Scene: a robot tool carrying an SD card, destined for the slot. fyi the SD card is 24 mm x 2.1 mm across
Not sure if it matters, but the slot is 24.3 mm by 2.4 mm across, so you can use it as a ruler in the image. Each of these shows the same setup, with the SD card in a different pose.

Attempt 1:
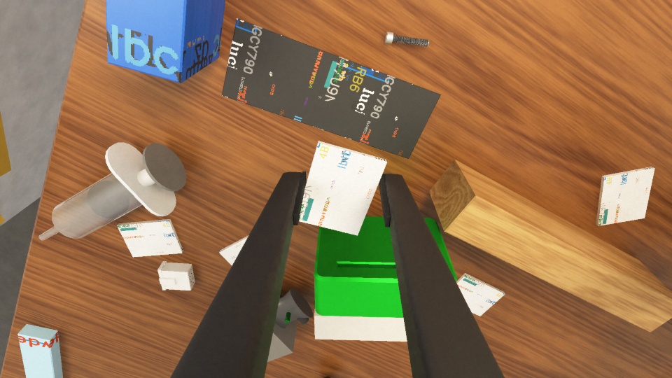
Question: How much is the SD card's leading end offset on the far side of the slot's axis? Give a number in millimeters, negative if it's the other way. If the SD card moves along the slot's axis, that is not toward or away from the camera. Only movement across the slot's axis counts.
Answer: -6
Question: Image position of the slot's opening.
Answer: [366, 264]
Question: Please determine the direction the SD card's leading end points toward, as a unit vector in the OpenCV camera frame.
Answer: [-0.28, 0.83, 0.47]

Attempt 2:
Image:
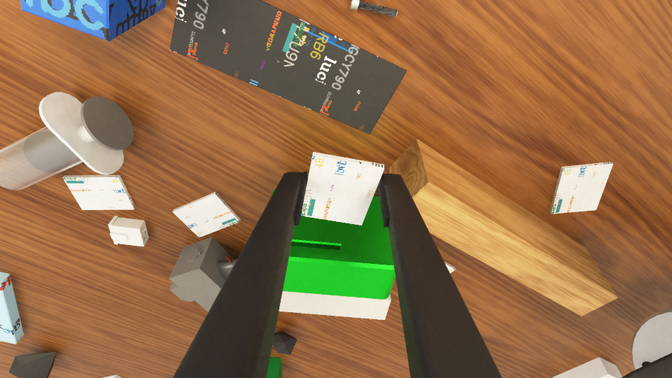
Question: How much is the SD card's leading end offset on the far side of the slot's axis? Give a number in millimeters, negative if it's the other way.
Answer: 0
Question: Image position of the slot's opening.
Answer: [311, 244]
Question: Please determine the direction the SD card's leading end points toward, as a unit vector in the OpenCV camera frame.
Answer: [-0.19, 0.66, 0.73]

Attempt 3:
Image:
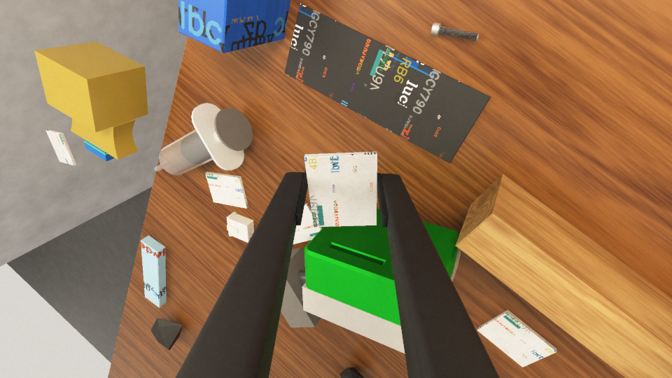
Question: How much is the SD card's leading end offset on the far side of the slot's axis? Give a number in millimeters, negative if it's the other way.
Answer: -5
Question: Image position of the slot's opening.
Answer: [356, 253]
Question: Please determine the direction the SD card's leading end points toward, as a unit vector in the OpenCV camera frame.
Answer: [0.06, 0.78, 0.62]

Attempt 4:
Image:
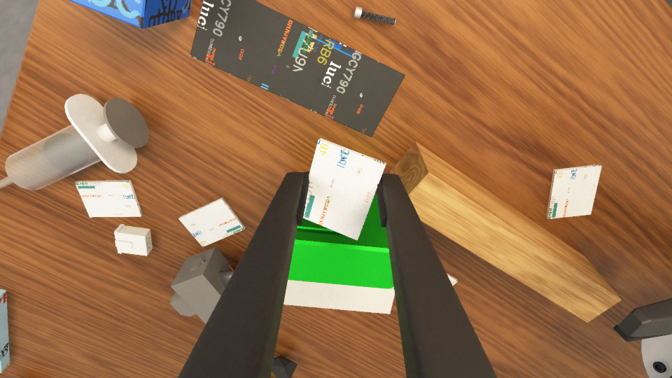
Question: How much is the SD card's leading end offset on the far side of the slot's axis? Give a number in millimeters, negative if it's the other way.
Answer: -15
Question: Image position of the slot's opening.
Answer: [317, 230]
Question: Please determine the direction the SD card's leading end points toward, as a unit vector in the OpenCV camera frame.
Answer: [-0.26, 0.84, 0.48]

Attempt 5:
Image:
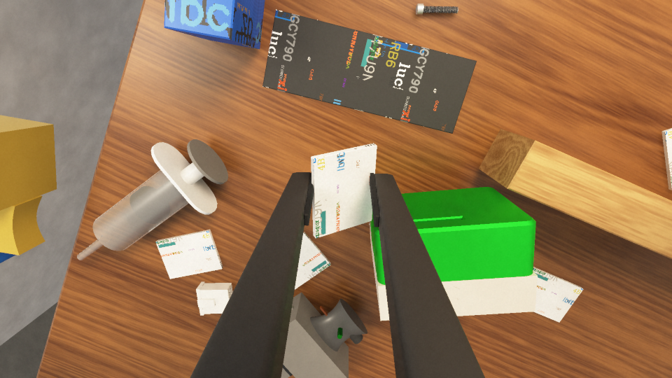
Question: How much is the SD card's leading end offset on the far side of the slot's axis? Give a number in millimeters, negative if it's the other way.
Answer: -6
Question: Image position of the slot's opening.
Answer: [430, 220]
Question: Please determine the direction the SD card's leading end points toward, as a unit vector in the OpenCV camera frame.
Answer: [-0.01, 0.86, 0.51]

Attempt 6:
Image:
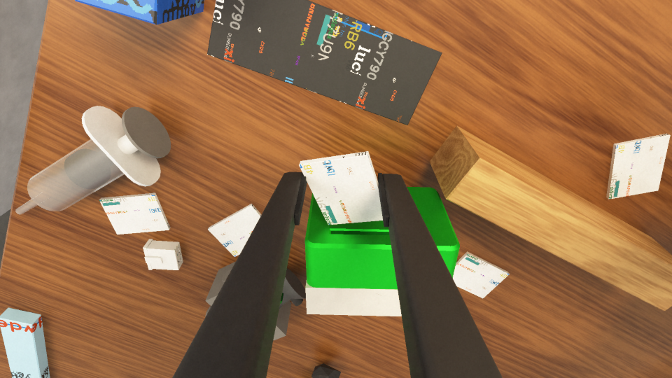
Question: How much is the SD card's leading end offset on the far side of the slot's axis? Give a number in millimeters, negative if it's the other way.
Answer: 1
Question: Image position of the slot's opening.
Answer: [362, 231]
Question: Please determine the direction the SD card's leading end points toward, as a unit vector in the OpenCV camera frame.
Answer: [0.30, 0.70, 0.65]
